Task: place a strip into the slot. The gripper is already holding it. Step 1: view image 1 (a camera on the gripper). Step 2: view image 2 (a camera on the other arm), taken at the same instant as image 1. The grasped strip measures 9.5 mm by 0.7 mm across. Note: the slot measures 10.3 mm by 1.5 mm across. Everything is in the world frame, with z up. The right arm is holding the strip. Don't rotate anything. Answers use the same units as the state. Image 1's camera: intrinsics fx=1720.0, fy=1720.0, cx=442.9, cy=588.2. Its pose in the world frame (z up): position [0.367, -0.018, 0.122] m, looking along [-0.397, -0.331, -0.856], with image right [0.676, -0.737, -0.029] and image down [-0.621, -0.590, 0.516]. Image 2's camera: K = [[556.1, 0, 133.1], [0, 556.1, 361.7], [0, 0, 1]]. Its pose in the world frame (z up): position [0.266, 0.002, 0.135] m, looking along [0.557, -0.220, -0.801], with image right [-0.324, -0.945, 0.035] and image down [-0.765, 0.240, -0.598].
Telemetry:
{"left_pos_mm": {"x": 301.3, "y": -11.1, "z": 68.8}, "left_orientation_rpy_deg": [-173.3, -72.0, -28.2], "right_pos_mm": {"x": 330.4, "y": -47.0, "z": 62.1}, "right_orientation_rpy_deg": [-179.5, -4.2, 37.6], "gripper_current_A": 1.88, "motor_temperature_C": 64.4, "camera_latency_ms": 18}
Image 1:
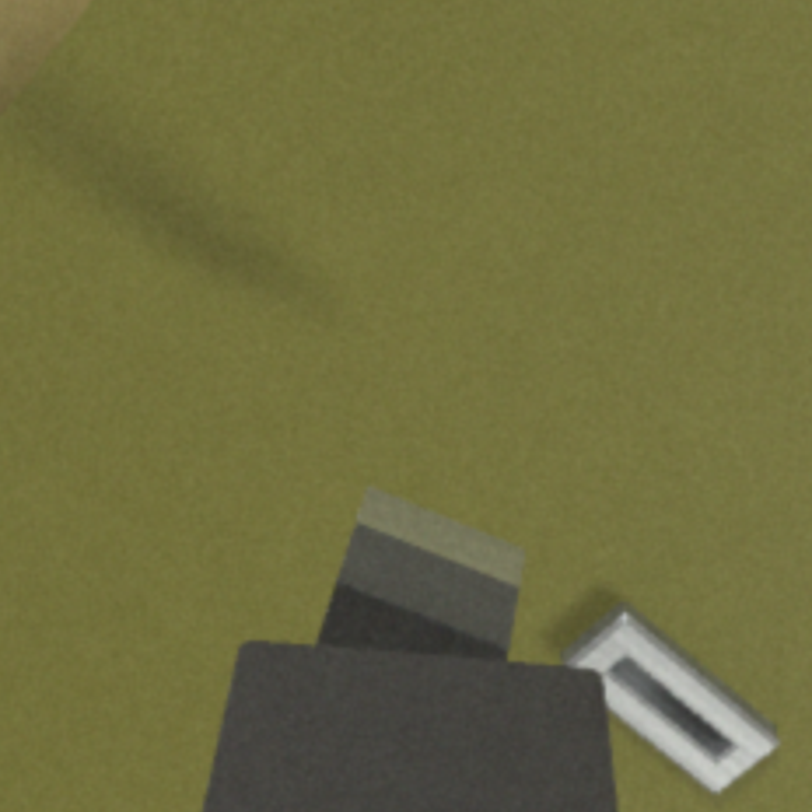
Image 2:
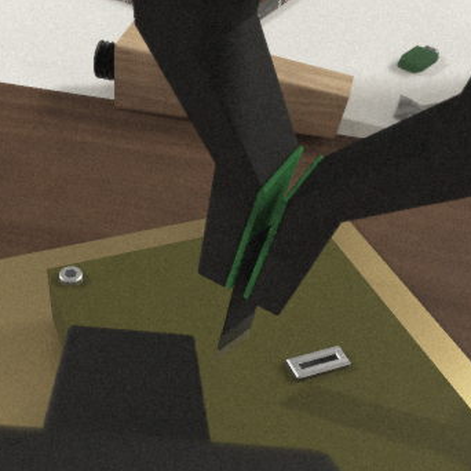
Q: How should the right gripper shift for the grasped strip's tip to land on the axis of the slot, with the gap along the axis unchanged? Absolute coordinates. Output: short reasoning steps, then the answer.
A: Now at {"x": 330.4, "y": -47.0, "z": 62.1}
Move by {"x": -3.9, "y": -23.6, "z": 0.0}
x: 330.4 - 3.9 = 326.5
y: -47.0 - 23.6 = -70.6
z: 62.1 + 0.0 = 62.1
=> {"x": 326.5, "y": -70.6, "z": 62.1}
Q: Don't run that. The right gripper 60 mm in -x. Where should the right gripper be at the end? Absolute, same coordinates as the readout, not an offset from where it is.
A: {"x": 270.4, "y": -47.0, "z": 62.1}
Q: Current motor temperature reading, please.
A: 64.4 C
